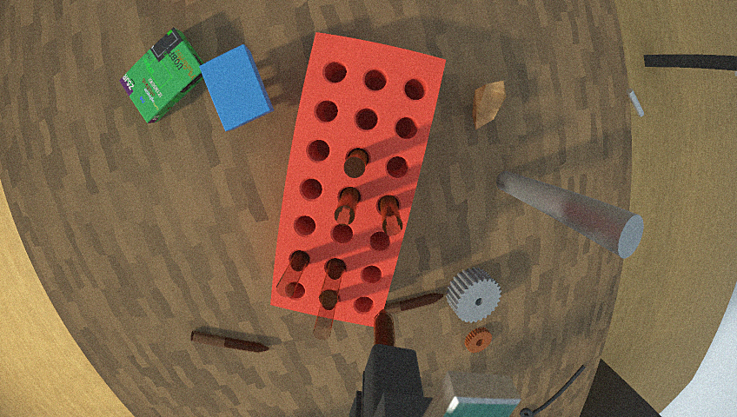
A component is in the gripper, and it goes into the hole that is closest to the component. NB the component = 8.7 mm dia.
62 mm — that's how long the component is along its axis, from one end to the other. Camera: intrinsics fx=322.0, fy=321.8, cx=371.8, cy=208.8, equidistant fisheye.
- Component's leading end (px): [382, 311]
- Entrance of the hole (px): [371, 275]
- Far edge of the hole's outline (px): [372, 283]
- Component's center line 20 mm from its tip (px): [384, 337]
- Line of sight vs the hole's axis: 27 deg
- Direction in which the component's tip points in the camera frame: [0.00, -0.26, 0.97]
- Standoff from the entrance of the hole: 3.5 cm
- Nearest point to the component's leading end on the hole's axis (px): [371, 308]
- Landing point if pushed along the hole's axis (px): [381, 277]
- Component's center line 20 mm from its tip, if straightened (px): [384, 337]

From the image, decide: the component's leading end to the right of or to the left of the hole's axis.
Right

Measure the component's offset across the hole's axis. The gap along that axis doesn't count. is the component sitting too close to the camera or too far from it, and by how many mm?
too far from the camera, 1 mm

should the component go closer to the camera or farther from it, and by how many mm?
closer to the camera, 1 mm
